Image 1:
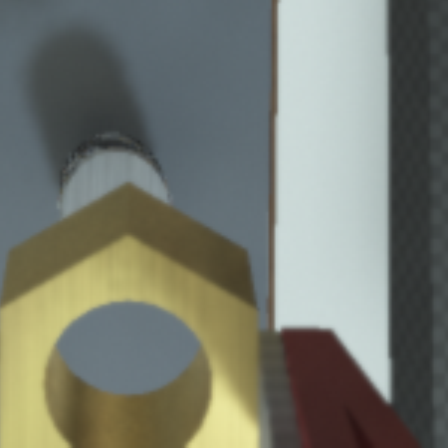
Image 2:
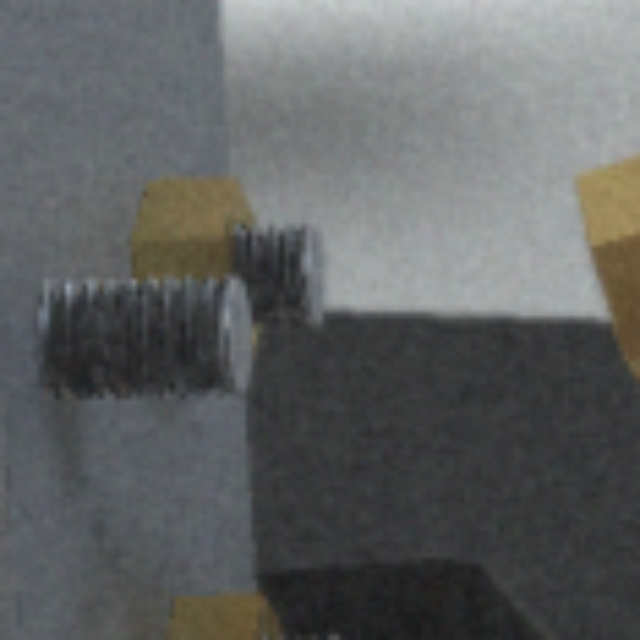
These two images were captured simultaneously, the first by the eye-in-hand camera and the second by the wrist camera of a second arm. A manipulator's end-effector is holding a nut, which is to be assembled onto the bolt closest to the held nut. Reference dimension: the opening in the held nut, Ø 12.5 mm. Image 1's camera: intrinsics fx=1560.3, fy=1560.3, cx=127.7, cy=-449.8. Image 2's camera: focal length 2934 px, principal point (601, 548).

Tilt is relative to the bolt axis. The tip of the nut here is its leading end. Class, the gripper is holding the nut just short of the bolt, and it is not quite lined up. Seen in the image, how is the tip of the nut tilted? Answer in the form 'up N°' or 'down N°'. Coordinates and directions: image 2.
down 16.0°

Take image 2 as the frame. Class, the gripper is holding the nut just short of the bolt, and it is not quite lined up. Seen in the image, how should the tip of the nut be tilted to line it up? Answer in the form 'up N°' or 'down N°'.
up 16.0°

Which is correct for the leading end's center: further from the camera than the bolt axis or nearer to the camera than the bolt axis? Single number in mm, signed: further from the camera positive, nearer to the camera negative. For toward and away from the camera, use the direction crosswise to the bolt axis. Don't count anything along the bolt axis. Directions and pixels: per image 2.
-0.6

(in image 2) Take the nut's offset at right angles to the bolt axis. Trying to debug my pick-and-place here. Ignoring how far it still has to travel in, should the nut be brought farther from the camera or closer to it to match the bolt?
Farther

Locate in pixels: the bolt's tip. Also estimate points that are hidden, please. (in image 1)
(116, 207)

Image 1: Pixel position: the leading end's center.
(128, 317)

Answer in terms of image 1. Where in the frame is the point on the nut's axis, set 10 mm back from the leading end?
(128, 383)

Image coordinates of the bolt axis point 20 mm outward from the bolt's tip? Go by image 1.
(122, 236)

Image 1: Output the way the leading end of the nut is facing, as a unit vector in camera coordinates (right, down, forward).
[0.00, 0.00, 1.00]

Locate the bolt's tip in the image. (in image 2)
(240, 336)

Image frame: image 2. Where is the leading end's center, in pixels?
(609, 287)

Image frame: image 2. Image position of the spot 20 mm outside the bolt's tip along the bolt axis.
(448, 331)

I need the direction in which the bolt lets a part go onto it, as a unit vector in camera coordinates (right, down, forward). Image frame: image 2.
[-1.00, 0.02, 0.08]

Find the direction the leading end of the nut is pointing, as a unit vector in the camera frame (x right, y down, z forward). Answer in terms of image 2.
[-0.95, 0.29, 0.11]

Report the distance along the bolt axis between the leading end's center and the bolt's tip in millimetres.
35.6 mm

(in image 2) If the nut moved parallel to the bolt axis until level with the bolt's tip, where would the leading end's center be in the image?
(238, 296)

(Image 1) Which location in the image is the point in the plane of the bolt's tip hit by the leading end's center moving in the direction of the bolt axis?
(115, 248)

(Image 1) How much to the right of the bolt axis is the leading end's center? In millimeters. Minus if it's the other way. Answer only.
-0.1
